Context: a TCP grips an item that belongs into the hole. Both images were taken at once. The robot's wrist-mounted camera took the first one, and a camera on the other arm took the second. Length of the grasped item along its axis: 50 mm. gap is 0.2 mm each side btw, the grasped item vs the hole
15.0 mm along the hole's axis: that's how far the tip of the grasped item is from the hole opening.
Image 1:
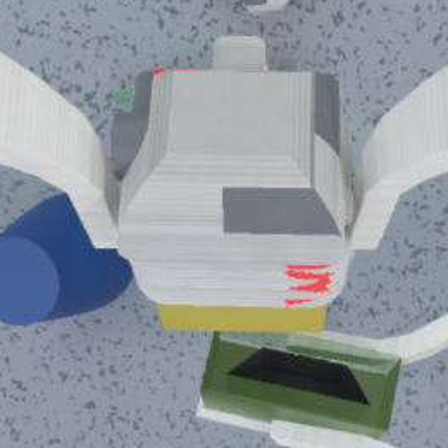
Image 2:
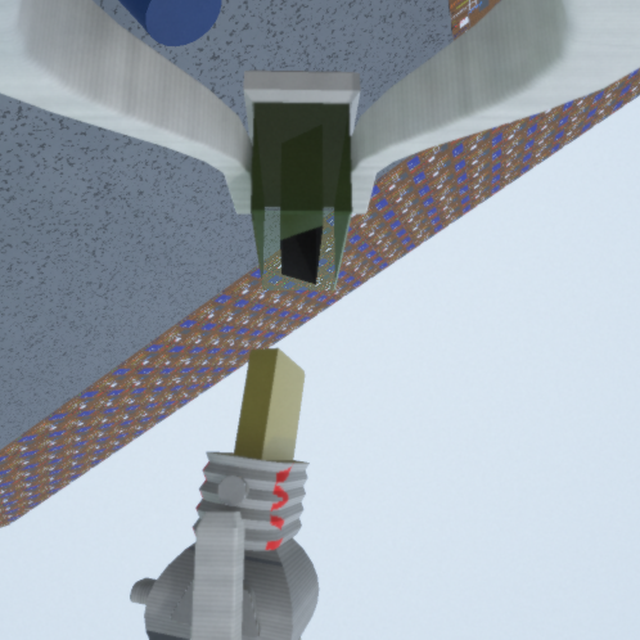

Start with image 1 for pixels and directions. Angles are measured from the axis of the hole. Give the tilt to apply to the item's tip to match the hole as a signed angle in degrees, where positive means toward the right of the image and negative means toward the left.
-2°

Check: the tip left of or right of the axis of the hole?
Left

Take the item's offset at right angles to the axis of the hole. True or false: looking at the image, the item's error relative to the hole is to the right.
False

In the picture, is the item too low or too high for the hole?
It's too high in the picture.

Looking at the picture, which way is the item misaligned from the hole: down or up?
Up

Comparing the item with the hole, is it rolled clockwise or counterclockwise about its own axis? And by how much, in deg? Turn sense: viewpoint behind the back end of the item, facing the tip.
Counterclockwise, 11°

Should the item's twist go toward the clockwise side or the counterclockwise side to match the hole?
clockwise

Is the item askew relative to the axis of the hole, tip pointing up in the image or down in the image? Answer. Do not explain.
Down

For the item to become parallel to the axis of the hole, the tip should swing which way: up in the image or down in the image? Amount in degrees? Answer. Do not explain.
Up, 8°
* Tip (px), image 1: (243, 315)
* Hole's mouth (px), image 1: (301, 372)
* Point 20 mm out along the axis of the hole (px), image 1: (310, 344)
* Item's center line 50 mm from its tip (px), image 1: (230, 115)
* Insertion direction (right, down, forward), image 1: [-0.02, 0.24, 0.97]
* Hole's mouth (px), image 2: (300, 258)
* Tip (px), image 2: (277, 358)
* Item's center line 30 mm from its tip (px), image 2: (251, 534)
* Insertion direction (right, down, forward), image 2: [0.00, -0.95, 0.31]
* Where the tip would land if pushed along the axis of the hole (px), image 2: (278, 281)
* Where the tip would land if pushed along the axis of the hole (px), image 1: (244, 339)

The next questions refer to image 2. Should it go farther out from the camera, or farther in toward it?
Farther in toward the camera, 12 mm.

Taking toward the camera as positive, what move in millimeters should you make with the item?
12 mm
